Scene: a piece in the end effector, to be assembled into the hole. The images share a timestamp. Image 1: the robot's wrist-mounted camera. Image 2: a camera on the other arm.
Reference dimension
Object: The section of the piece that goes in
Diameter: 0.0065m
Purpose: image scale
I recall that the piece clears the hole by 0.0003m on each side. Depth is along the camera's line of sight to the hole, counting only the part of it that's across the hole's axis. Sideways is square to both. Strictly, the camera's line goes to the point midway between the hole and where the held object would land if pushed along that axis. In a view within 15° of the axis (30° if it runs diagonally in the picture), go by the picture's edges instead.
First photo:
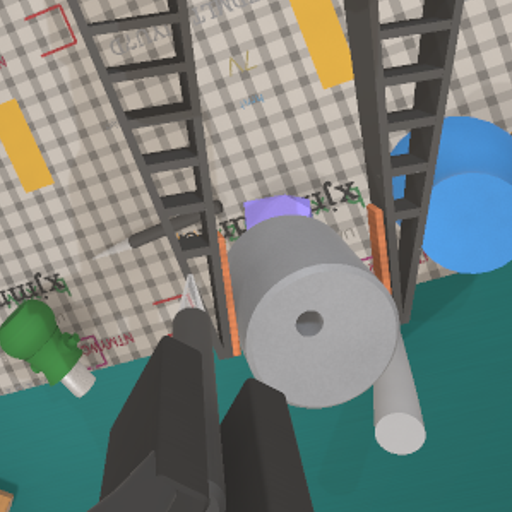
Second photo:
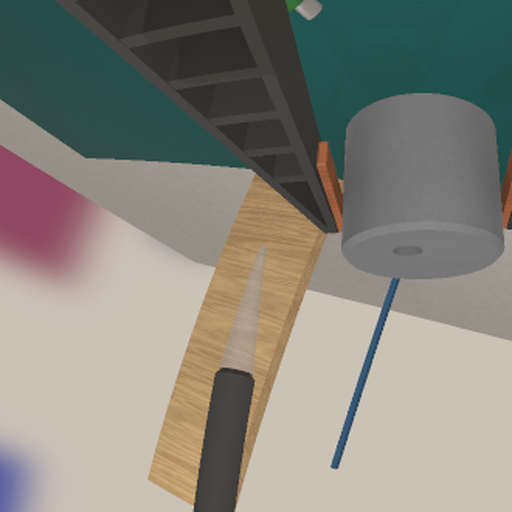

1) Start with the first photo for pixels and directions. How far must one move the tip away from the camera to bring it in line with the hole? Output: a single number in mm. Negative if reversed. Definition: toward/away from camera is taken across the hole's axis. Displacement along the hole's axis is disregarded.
28.5
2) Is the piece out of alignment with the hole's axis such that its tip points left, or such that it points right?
Right
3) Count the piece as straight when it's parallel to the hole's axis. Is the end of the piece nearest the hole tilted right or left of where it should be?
right
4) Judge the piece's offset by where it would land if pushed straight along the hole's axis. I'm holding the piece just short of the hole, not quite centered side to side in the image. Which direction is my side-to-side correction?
Rightward.
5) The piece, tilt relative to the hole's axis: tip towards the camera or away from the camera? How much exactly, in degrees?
Away, 8 degrees
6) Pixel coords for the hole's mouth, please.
[309, 323]
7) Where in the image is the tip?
[190, 276]
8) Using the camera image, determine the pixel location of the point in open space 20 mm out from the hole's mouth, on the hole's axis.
[337, 368]
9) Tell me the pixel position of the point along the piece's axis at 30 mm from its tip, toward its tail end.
[191, 333]
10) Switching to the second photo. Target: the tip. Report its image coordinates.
[263, 246]
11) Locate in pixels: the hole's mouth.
[407, 251]
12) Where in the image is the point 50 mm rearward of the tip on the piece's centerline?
[215, 504]
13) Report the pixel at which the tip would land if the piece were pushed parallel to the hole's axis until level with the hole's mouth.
[265, 222]
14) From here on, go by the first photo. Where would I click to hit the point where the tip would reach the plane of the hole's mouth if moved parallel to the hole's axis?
[186, 266]
